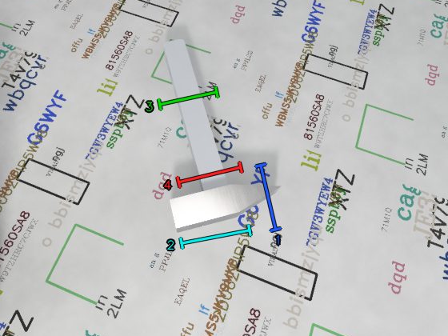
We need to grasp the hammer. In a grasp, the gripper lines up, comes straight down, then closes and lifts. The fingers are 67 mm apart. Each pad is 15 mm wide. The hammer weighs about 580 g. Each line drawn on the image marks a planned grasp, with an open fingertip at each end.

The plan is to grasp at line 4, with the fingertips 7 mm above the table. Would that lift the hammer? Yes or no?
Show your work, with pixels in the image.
Open fingertips: [178, 182] and [240, 167]
Way in: clear.
The fingers overlap it by 13 mm from their tips.
Width at the pads: 24 mm
Once gripped, the pads press on it head-on.
Weight: about 580 g
Center of mass: [213, 195], 24 mm horizontally from the middle of where it's gripped
The pads can hold that.
Answer: Yes
